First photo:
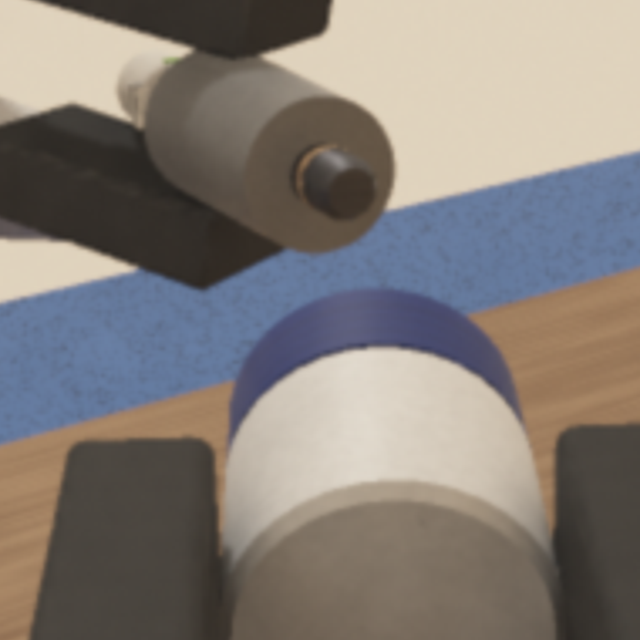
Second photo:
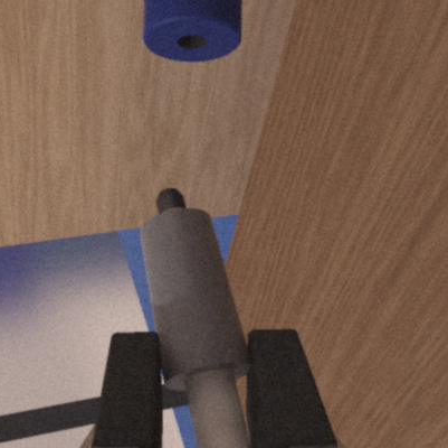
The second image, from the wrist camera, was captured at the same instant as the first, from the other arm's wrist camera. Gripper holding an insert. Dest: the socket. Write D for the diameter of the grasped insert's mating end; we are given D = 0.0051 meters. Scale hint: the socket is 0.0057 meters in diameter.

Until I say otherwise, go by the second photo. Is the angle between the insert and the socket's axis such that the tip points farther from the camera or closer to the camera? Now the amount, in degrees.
Farther, 18°
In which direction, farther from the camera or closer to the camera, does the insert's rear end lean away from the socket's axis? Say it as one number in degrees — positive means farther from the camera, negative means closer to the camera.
-18
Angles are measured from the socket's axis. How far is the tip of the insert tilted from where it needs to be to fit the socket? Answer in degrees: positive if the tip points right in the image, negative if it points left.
-12°
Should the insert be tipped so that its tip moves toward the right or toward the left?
Its tip should move toward the right.
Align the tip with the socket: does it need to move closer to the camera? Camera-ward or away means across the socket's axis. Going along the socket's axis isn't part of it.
No
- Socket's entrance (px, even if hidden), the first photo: (373, 416)
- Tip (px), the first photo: (352, 192)
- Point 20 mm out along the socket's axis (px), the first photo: (361, 284)
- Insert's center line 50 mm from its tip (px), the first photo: (171, 96)
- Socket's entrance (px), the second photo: (191, 42)
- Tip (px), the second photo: (168, 193)
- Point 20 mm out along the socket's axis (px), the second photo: (189, 147)
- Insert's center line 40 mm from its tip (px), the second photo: (217, 414)
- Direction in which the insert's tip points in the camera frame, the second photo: [-0.17, -0.90, 0.40]
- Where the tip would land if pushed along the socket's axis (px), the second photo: (172, 39)
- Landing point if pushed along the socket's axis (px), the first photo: (367, 364)
